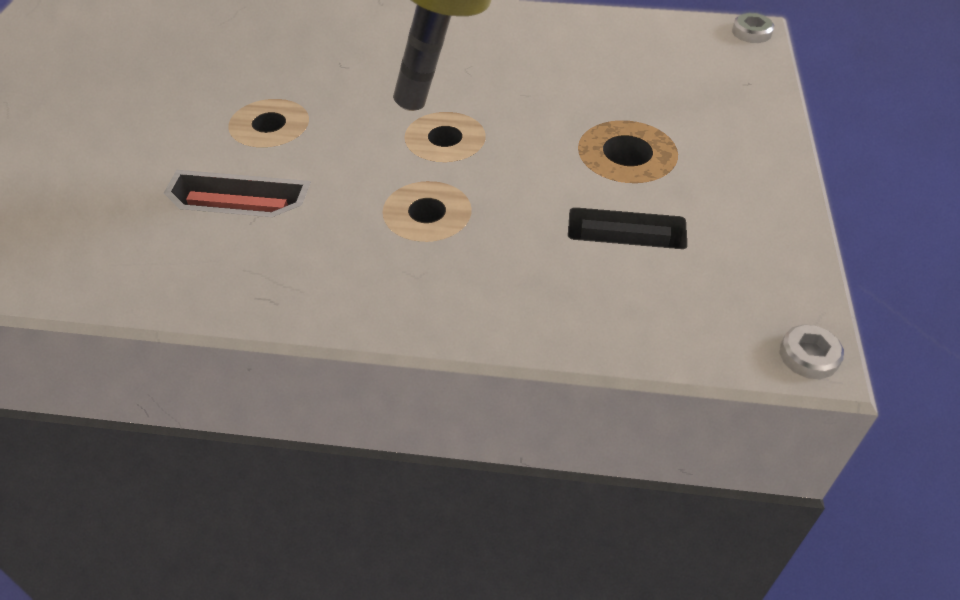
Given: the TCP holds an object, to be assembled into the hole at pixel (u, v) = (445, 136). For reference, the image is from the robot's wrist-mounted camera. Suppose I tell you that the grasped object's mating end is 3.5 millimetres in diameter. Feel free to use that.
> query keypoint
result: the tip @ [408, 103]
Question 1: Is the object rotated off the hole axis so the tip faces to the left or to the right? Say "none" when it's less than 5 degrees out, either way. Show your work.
Tip at [408, 103]
10 mm back along its center line: [430, 21]
If it were straight, that would be at [401, 16]
The difference has a component of 28.7 px to the right
At about 10.28 px/mm, that's 28.7 / 10.28 = 2.8 mm
Its tail end leans asin(2.8 / 10) = 16° that way, so its tip points to the left
Final answer: left

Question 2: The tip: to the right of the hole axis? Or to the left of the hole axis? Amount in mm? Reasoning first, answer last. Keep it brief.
Tip at [408, 103], hole at [445, 136]
Gap along the axis ≈ 9.3 mm
Pushed straight in, it lands at [413, 171]
Its miss has a component of 33.8 px to the left
Scale that way ≈ 8.51 px/mm
Offset = 33.8 / 8.51 = 4.0 mm
Final answer: 4.0 mm left

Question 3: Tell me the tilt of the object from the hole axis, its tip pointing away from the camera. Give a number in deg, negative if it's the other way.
3

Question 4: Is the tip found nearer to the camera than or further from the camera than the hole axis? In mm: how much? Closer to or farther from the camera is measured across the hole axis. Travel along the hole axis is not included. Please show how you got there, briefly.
Tip at [408, 103], hole at [445, 136]
Gap along the axis ≈ 9.3 mm
Pushed straight in, it lands at [413, 171]
Its miss has a component of 33.5 px nearer to the camera
Scale that way ≈ 5.37 px/mm
Offset = 33.5 / 5.37 = 6.2 mm
Final answer: 6.2 mm nearer

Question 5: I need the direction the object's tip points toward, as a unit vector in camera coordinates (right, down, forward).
[-0.28, 0.61, 0.74]

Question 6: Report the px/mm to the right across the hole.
8.3

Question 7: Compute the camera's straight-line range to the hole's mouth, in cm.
10.1 cm

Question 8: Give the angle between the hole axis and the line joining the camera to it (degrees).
53

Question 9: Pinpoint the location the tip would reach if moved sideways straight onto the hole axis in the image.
[442, 68]

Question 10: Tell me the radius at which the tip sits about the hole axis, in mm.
7.4
